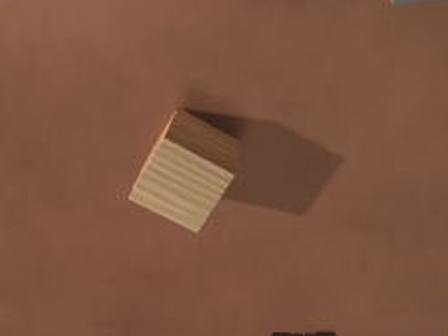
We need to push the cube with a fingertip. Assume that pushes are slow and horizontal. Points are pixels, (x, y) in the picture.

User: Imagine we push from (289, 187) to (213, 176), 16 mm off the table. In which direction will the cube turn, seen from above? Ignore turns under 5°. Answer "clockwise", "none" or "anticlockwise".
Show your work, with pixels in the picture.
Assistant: In the picture, it goes mostly left.
The center of mass is at (187, 168).
The push's line passes through the center of mass.
Pushing left, through the center of mass, slides it with almost no turn.
Answer: none
